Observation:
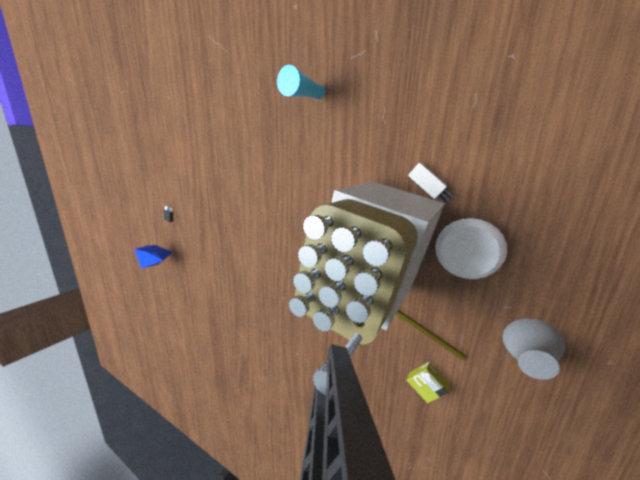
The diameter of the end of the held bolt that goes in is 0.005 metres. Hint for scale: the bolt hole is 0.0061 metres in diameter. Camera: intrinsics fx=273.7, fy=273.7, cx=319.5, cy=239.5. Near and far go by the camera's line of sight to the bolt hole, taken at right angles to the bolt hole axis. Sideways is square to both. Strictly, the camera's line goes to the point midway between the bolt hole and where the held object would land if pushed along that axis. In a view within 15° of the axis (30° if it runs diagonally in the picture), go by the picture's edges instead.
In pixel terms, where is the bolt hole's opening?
(359, 323)

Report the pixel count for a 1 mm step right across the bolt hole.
1.8

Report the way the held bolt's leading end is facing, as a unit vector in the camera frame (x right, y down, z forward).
[0.50, -0.23, 0.84]

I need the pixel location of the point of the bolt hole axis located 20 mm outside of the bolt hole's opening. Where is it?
(344, 343)

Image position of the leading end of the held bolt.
(358, 337)

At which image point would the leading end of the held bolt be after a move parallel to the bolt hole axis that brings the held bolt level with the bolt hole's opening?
(365, 326)

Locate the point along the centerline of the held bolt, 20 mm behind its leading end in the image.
(342, 359)

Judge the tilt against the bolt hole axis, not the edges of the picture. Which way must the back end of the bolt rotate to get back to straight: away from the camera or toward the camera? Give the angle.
Away from the camera, 2°

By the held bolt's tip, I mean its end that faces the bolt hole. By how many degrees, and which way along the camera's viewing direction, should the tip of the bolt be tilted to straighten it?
2° toward the camera

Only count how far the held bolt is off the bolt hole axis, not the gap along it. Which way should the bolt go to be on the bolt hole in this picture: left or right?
left

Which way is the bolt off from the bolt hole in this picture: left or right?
right

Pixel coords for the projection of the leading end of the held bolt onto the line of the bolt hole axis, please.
(351, 333)
